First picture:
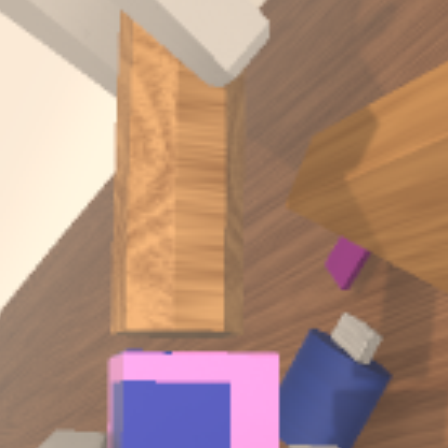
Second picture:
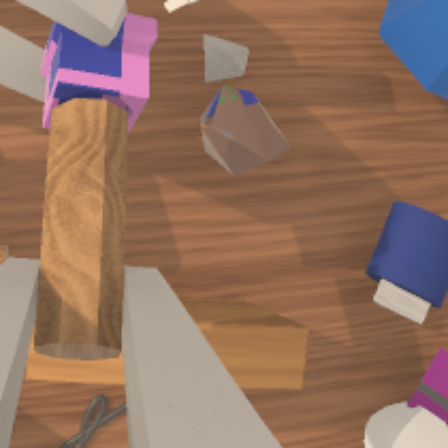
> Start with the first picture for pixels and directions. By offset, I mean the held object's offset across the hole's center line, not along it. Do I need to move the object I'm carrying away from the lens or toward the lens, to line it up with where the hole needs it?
I need to move it away from the lens.
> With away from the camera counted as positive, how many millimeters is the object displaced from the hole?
-2 mm
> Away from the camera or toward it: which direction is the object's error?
Toward the camera.
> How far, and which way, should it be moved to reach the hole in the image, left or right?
2 mm right
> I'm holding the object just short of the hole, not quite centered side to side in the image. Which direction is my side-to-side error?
Leftward.
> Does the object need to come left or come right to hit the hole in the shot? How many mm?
Right, 2 mm
